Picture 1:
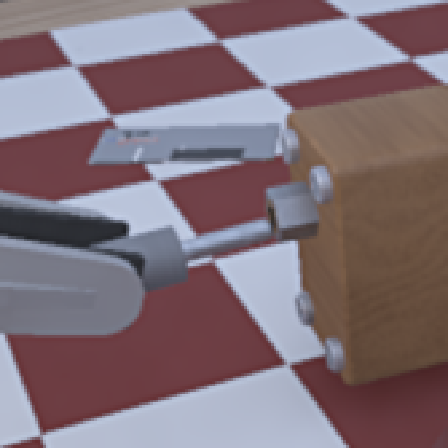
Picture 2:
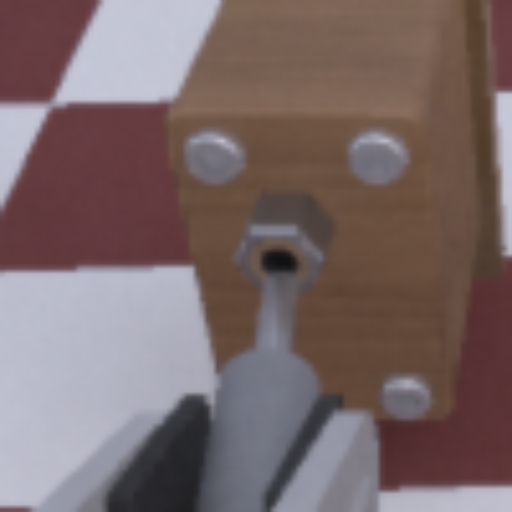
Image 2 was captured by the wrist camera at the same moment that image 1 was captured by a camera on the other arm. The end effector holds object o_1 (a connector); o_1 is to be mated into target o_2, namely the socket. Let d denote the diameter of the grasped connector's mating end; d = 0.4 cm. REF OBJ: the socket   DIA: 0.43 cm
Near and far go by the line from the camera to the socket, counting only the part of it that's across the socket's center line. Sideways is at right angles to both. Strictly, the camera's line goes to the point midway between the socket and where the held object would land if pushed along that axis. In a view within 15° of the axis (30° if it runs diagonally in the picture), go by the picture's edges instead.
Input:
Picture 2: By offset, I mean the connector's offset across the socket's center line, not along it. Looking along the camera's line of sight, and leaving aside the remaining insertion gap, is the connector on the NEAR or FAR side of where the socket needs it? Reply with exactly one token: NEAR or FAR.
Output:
FAR

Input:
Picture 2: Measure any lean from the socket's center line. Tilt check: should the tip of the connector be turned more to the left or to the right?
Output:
right
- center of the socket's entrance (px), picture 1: (272, 216)
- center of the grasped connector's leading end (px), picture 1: (270, 228)
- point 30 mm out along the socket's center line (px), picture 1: (108, 250)
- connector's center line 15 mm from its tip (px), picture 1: (193, 249)
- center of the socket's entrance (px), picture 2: (279, 263)
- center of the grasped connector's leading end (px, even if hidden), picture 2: (282, 282)
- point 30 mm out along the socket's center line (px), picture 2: (220, 448)
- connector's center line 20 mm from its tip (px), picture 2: (267, 400)
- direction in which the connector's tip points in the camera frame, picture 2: [-0.12, -0.59, 0.80]
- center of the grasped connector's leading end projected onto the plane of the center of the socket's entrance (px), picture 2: (282, 279)
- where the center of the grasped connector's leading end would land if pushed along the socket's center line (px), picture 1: (273, 227)
